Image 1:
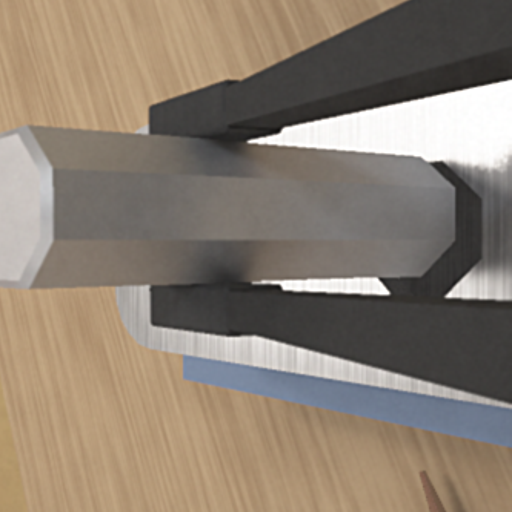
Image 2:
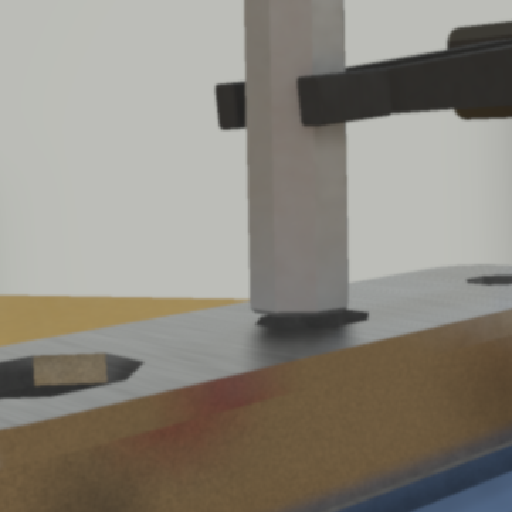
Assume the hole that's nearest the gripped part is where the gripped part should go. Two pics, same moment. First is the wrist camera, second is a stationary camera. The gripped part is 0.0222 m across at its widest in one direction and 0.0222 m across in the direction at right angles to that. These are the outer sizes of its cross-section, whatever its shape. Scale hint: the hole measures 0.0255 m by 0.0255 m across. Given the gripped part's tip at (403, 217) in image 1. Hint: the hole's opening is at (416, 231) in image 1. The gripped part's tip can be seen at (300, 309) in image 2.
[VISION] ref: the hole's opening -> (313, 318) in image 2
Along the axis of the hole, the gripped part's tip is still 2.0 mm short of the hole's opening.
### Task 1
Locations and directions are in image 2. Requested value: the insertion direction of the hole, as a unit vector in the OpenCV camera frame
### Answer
[0.04, 1.00, 0.06]
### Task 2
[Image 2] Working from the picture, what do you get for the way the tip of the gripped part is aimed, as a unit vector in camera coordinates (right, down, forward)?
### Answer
[0.02, 1.00, 0.04]
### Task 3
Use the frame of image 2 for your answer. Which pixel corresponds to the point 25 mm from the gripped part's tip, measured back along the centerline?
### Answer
(298, 202)
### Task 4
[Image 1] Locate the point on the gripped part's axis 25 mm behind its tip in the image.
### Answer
(310, 215)
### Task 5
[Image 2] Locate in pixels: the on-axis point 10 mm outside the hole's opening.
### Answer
(311, 275)
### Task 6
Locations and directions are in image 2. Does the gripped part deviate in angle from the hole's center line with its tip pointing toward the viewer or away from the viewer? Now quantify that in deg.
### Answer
toward, 1 deg
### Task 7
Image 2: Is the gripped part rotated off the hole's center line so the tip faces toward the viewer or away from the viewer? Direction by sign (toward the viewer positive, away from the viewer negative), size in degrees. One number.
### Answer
1
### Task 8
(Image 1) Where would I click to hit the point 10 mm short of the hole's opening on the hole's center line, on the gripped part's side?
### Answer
(379, 230)
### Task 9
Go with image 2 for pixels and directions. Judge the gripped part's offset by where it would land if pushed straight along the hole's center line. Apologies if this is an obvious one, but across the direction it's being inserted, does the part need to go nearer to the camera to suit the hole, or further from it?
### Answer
nearer
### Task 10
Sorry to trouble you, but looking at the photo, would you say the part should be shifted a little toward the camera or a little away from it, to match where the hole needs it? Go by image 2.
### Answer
toward
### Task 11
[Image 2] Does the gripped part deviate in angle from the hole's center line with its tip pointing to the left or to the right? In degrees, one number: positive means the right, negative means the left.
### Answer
-2
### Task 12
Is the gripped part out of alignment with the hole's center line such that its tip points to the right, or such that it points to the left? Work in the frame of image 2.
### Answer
left
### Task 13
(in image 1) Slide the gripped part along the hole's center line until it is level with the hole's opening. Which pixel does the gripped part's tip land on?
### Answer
(410, 217)
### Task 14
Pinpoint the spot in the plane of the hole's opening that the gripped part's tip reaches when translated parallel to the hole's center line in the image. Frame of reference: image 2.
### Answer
(301, 318)
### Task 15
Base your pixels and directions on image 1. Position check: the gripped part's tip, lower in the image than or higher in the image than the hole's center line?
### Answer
higher
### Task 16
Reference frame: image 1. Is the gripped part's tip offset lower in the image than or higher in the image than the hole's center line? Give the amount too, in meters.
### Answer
higher, 0.003 m
